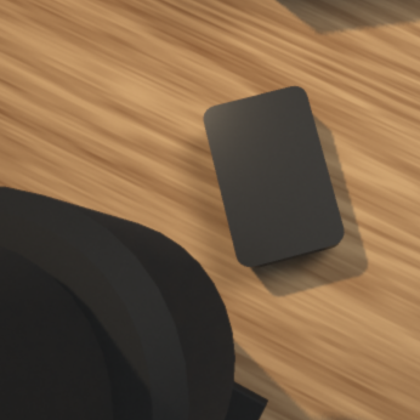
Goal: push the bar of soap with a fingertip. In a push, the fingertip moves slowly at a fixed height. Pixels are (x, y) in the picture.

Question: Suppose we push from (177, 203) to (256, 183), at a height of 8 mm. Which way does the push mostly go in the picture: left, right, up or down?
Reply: right

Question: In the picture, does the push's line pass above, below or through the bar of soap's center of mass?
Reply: Through it

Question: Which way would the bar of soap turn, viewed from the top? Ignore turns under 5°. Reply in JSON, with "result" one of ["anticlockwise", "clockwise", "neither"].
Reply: {"result": "neither"}
